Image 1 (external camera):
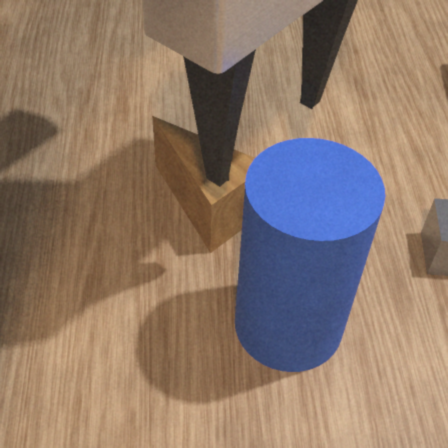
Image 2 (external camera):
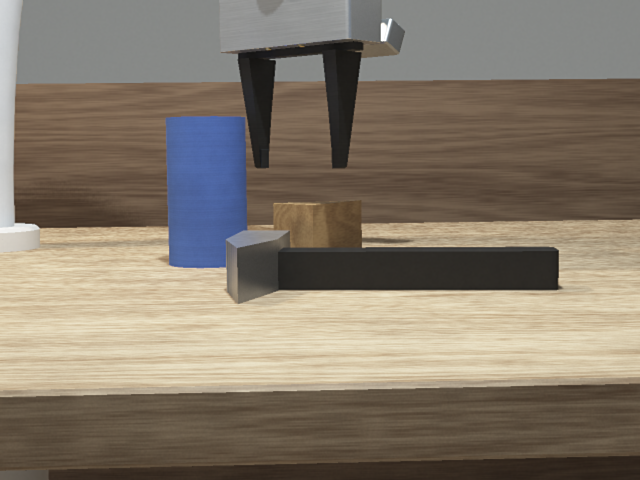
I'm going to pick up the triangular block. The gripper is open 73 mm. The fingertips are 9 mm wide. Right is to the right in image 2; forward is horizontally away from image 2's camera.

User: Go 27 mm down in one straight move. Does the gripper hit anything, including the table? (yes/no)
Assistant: no
